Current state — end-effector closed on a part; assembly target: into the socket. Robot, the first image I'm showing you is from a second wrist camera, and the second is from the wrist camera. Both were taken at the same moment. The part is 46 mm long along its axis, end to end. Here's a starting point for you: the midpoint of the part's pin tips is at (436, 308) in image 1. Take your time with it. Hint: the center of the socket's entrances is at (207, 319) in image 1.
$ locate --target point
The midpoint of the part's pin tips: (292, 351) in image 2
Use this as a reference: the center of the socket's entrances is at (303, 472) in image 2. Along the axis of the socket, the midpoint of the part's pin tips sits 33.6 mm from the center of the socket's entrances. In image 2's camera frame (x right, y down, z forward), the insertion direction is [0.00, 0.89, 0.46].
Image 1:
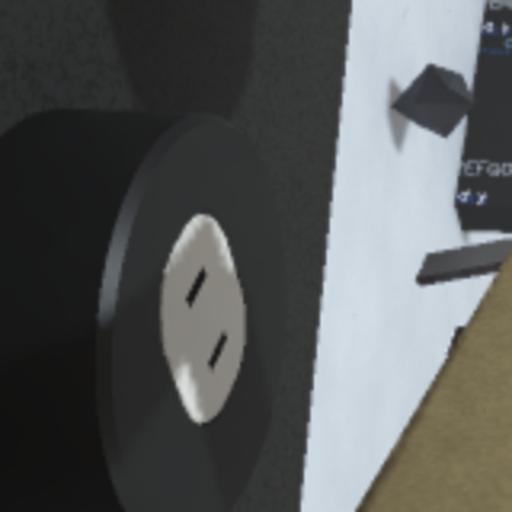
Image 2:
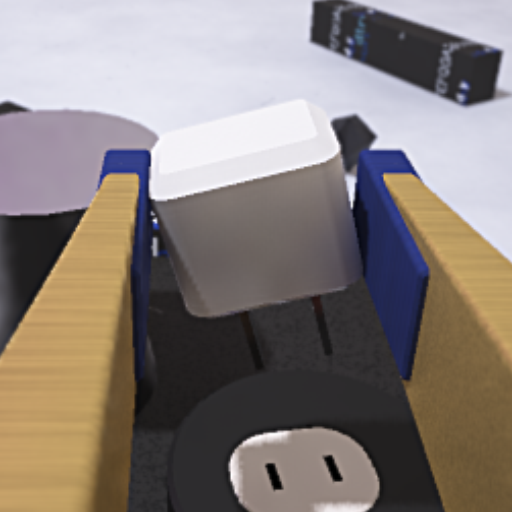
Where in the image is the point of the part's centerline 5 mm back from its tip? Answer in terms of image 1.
(470, 301)
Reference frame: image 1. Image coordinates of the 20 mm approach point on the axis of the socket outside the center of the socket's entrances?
(346, 324)
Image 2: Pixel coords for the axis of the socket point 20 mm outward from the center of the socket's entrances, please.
(311, 399)
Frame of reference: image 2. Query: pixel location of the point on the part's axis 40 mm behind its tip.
(243, 168)
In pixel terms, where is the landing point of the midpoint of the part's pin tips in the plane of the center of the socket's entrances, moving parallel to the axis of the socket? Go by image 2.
(281, 480)
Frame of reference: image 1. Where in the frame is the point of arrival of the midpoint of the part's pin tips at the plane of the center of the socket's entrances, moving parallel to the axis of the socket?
(195, 299)
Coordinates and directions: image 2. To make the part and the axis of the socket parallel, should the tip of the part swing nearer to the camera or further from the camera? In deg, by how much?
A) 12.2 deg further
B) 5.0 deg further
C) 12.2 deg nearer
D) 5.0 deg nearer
D
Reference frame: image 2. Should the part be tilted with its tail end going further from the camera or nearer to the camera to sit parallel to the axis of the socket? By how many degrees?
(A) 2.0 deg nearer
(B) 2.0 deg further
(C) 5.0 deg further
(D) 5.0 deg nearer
C
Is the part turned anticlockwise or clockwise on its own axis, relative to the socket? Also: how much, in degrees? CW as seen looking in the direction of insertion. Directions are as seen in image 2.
Clockwise, 9.5 deg
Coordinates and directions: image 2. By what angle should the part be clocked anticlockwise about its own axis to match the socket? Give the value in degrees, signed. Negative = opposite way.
9.5
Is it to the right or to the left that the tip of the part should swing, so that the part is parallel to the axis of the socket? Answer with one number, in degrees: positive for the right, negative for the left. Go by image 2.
-14.7
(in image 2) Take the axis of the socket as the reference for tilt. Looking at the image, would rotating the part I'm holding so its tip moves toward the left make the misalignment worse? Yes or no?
No
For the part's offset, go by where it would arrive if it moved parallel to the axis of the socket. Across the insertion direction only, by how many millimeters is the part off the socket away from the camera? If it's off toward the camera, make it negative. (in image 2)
-2.9 mm
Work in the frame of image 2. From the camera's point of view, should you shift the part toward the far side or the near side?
The far side
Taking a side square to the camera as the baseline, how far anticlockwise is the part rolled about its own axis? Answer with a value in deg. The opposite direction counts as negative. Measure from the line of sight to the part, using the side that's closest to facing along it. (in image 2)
-2.8
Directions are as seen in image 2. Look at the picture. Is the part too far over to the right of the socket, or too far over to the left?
left
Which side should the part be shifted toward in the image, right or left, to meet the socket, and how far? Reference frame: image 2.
Right, 4.3 mm
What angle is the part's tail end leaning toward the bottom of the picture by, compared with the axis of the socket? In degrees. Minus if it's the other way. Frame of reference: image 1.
-11.6
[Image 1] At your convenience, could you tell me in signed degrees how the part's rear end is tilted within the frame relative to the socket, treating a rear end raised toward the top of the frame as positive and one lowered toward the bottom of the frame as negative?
+11.6°
